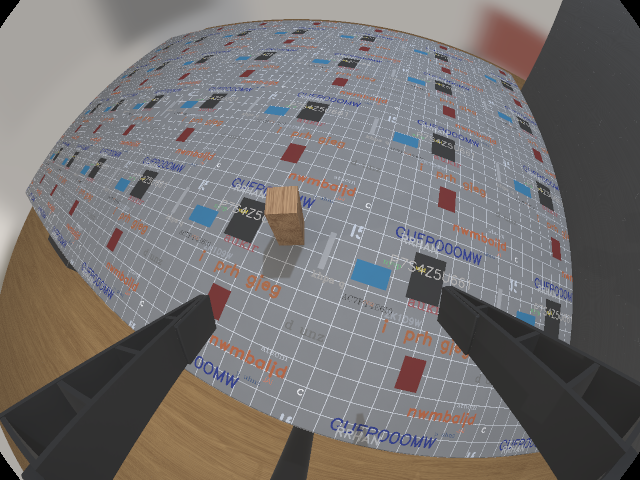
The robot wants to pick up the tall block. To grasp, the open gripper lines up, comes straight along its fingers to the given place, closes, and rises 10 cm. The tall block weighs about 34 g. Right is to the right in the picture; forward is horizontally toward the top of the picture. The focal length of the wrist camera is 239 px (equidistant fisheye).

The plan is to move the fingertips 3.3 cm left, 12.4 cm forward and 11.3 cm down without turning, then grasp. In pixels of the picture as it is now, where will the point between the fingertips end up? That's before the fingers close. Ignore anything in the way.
(294, 204)

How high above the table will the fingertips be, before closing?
3.1 cm

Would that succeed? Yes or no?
Yes

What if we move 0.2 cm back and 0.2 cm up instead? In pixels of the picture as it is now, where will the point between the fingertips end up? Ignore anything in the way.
(326, 317)

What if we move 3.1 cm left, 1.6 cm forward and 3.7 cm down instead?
(273, 293)

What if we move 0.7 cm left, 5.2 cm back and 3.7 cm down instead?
(314, 407)

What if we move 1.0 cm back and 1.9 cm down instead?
(326, 338)
